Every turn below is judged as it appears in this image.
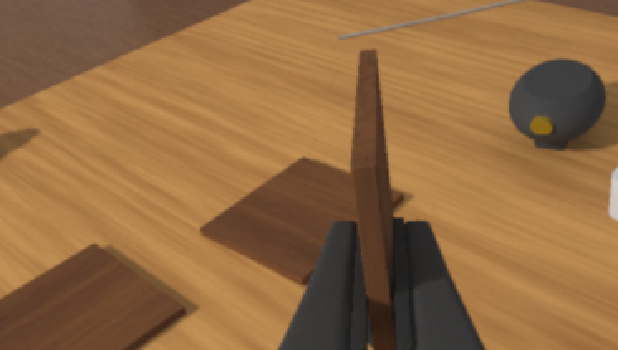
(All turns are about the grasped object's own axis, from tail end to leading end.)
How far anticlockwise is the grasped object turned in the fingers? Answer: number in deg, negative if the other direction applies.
5
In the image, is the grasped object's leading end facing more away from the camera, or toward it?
Away
